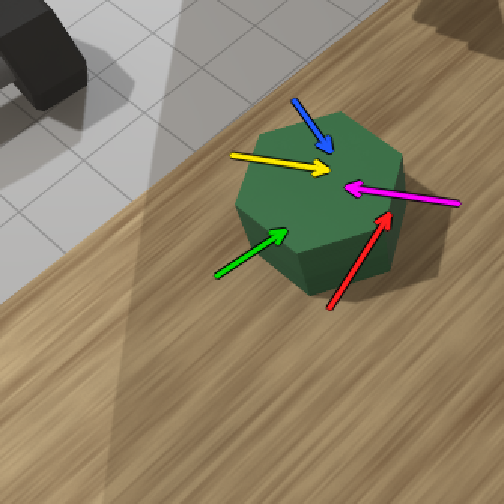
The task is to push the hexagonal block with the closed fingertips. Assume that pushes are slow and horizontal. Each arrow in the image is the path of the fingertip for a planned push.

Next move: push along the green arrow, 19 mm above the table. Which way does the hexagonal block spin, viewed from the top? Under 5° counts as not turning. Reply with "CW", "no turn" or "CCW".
no turn
